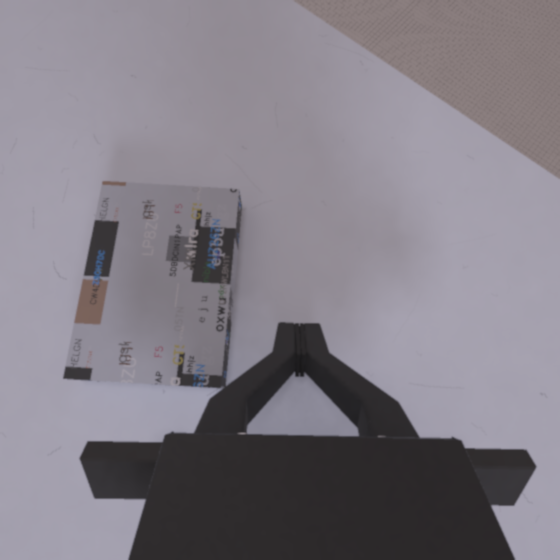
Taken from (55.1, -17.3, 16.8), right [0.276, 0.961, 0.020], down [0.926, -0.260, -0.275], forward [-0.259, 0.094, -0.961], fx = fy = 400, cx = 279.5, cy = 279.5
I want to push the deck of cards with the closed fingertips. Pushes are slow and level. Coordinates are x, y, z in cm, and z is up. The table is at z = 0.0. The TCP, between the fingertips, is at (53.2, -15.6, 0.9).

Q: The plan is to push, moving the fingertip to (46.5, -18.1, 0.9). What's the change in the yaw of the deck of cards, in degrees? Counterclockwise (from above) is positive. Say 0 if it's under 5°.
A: 26

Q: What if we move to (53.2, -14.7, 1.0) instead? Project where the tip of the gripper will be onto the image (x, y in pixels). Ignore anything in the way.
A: (319, 327)

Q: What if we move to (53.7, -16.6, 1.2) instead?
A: (278, 350)

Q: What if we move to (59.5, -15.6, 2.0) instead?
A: (355, 511)

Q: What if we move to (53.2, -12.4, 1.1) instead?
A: (374, 311)
